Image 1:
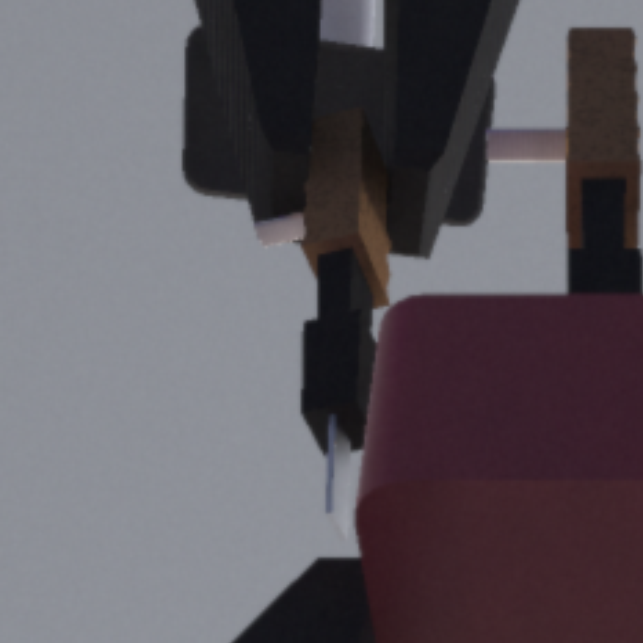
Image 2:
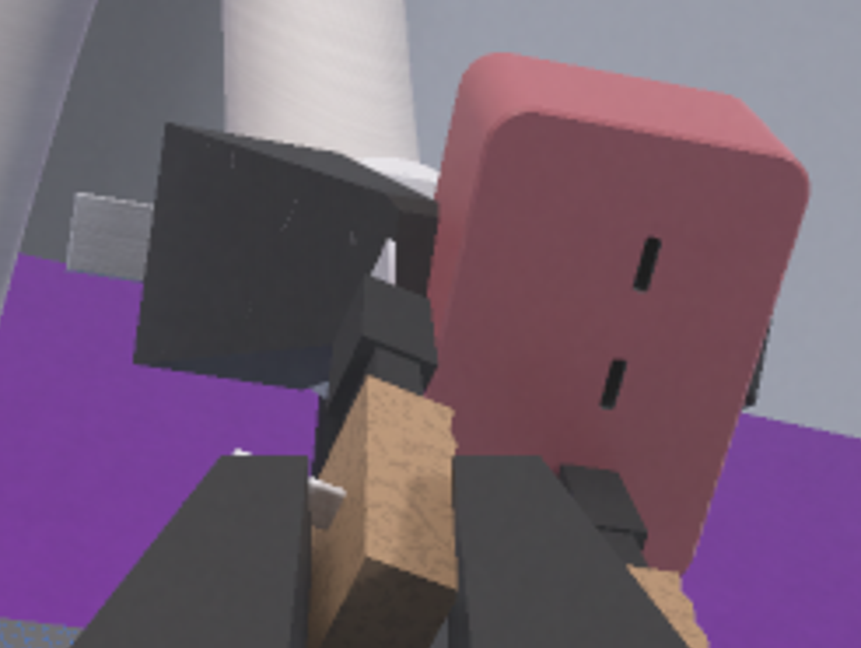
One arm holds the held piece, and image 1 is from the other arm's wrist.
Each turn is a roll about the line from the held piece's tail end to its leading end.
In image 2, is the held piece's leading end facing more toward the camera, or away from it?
away
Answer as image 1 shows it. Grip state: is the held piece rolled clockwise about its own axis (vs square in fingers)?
no
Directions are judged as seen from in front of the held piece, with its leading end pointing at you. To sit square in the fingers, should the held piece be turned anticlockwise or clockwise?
clockwise
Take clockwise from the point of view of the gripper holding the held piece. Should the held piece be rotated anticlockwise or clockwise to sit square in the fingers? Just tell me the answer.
anticlockwise
